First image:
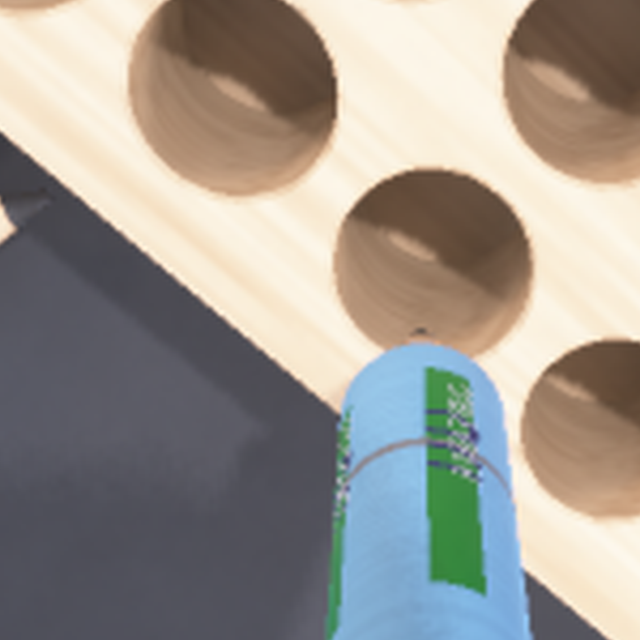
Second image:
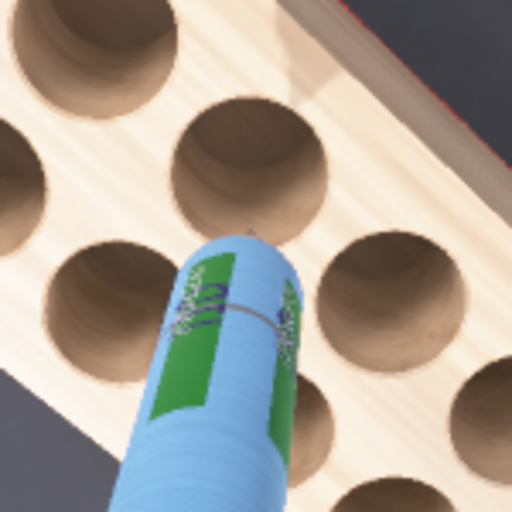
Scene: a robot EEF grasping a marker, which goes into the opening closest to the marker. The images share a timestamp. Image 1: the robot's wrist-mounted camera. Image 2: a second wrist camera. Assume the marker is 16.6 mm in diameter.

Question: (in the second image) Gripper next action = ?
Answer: Tilt the marker's back end 3° right, pivoting on its leading end. Then push it straight in.
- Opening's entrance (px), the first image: [432, 270]
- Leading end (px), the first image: [421, 335]
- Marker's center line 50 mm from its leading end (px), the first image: [425, 525]
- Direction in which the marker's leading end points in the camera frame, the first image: [-0.09, -0.53, 0.84]
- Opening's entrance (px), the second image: [249, 177]
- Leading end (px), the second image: [250, 236]
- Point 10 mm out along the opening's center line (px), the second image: [249, 197]
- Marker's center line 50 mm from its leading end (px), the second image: [224, 373]
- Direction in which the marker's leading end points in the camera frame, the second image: [0.02, -0.49, 0.87]
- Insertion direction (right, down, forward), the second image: [-0.03, -0.50, 0.86]
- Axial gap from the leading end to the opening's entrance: 26.0 mm
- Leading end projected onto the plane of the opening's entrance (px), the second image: [251, 180]
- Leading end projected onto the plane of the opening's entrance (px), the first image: [431, 267]

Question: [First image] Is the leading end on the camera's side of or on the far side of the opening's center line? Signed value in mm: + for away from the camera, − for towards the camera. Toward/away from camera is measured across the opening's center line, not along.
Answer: -0.4

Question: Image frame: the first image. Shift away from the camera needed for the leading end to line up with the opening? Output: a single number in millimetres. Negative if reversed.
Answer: 0.4
